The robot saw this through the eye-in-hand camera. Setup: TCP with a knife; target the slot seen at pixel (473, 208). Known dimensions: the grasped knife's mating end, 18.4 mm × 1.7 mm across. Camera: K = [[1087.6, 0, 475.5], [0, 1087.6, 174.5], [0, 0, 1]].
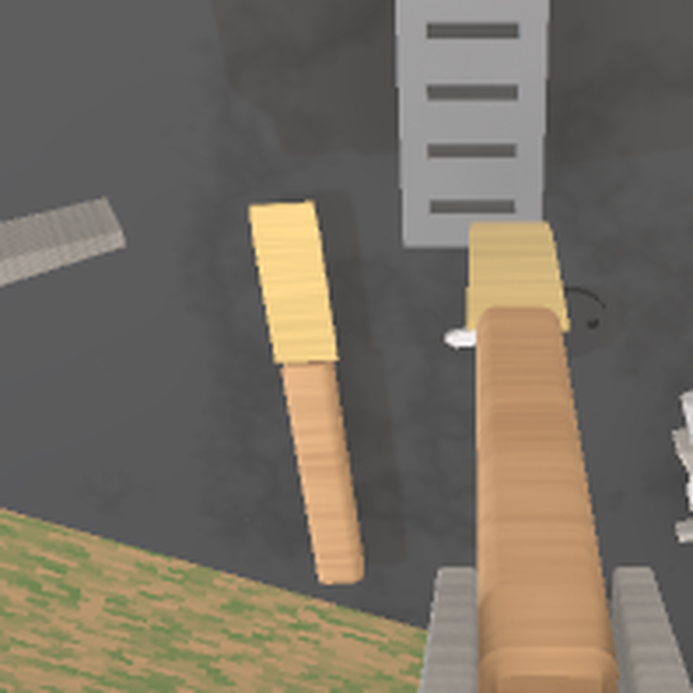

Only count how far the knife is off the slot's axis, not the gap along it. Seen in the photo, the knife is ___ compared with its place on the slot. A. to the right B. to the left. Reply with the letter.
A

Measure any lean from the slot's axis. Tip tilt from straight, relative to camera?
8° away from the camera.

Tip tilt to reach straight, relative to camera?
8° toward the camera.
